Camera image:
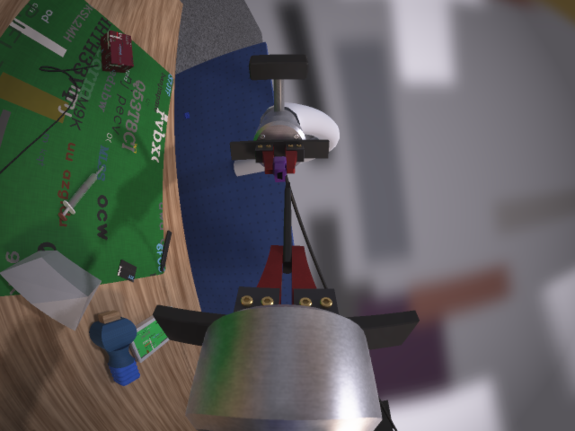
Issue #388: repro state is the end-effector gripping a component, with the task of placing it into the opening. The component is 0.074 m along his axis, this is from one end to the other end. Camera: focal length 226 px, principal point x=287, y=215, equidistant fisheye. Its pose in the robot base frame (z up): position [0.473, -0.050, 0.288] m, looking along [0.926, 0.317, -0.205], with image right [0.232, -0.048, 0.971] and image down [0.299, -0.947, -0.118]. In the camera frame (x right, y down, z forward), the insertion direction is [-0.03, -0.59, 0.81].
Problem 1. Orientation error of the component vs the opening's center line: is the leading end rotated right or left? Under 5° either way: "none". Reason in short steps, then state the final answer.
Leading end at x=287, y=185
50 mm back along its center line: x=287, y=233
If it were straight, that would be at x=290, y=228
The difference has a component of 3.4 px left
At about 1.74 px/mm, that's 3.4 / 1.74 = 2.0 mm
Its back end leans asin(2.0 / 50) = 2° that way, so its leading end points right
=> none
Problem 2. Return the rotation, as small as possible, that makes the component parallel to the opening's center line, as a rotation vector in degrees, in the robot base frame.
[-3, 1, -4]
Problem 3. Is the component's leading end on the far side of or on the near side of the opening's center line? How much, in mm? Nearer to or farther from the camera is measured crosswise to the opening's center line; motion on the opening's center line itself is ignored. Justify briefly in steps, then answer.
Leading end at x=287, y=185, opening at x=279, y=175
Gap along the axis ≈ 11.3 mm
Pushed straight in, it lands at x=287, y=178
Its miss has a component of 3.2 px to the far side
Scale that way ≈ 1.13 px/mm
Offset = 3.2 / 1.13 = 2.8 mm
=> Far side, 2.8 mm
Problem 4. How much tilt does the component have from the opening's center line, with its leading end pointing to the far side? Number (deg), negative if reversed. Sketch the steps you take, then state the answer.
If it were straight, the component would be seen about 29° from end-on
It's seen about 34° from end-on
Its back end leans 34 - 29 = 5° to the far side, so its leading end points to the near side
=> -5
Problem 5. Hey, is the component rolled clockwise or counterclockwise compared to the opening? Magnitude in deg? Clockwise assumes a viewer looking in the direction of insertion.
Unclear from this view: probably between 10° clockwise and 23° counterclockwise. I'd look again from closer, or from another side.
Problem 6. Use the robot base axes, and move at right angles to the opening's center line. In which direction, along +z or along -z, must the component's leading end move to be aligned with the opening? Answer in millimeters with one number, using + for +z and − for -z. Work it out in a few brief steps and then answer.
Move right ≈ -5.8 mm, along [0.23, -0.01, 0.97]
Move to the far side ≈ -2.8 mm, along [0.80, -0.58, -0.19]
z: -5.8 × 0.97 + -2.8 × -0.19 = -5.1 mm
=> -5.1
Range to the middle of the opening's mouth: 17.9 cm
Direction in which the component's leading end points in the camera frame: [0.00, -0.66, 0.75]
